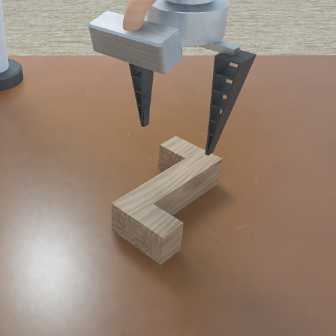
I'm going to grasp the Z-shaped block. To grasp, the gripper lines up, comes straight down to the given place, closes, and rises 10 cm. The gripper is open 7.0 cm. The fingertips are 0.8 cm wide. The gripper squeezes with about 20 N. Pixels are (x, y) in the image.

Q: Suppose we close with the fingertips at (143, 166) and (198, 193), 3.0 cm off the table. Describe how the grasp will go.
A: It's held firmly, and lifts cleanly.
